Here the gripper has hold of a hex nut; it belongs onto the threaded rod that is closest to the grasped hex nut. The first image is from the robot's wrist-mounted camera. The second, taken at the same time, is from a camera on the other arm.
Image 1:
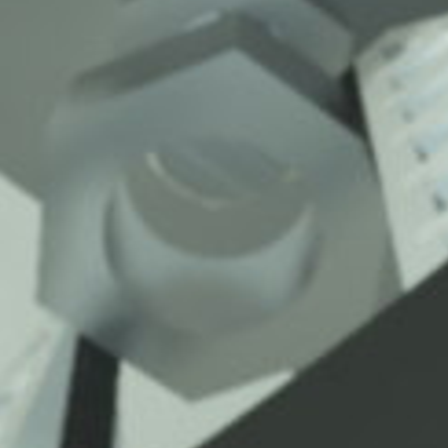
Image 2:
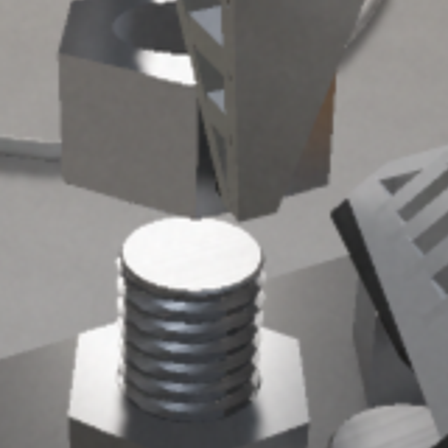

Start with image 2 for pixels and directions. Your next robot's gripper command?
It's lined up and straight, so slide it straight on.
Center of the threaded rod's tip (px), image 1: (222, 131)
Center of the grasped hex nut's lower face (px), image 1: (218, 174)
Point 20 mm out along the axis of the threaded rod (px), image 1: (216, 191)
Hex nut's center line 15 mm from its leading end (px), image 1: (212, 230)
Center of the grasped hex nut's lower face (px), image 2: (194, 151)
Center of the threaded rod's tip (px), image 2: (191, 251)
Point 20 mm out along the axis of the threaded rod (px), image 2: (195, 115)
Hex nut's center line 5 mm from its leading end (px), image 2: (195, 116)
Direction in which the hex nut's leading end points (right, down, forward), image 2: [0.00, 0.90, 0.43]
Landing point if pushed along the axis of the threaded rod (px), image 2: (191, 251)
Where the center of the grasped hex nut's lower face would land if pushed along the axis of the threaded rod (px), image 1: (222, 131)
